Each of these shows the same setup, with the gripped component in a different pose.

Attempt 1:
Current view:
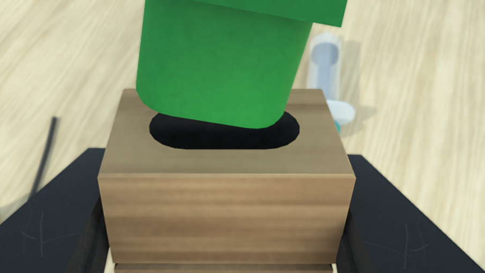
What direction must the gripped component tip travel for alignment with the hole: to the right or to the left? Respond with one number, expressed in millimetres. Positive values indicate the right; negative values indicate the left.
2.2
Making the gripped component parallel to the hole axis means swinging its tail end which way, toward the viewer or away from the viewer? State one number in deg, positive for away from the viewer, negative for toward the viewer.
-1
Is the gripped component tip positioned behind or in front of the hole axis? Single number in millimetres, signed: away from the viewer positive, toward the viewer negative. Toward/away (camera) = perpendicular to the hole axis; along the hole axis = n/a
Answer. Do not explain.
-0.6
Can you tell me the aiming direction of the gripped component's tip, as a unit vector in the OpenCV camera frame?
[-0.18, 0.79, 0.58]
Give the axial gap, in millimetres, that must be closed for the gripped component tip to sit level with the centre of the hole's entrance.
4.4 mm

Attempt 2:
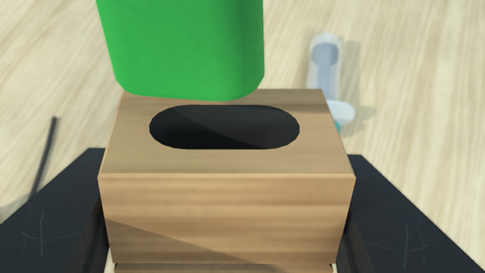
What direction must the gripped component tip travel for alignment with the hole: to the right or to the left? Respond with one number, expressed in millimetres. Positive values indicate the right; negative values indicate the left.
5.1
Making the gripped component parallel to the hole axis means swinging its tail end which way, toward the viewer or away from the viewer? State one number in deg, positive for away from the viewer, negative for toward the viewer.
3
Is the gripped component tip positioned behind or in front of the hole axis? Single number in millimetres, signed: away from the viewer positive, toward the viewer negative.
0.1
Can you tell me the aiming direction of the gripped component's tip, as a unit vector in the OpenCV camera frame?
[0.10, 0.77, 0.63]
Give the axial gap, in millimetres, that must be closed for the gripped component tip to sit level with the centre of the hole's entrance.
7.9 mm
